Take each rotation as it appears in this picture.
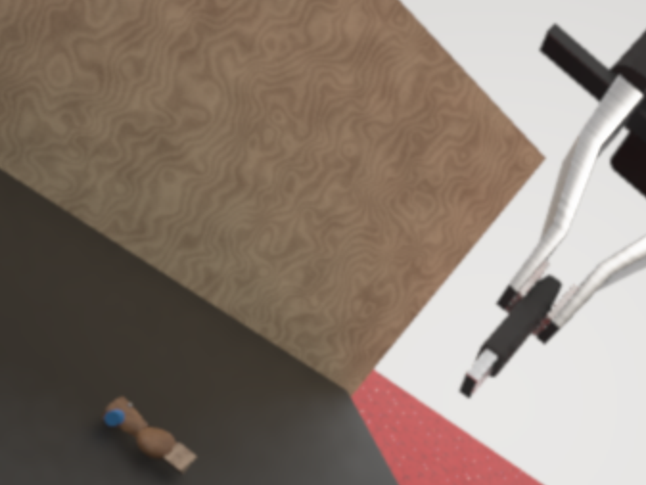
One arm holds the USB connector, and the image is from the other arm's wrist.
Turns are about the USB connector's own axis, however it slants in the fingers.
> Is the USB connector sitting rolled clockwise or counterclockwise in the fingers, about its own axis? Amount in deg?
counterclockwise, 9 degrees
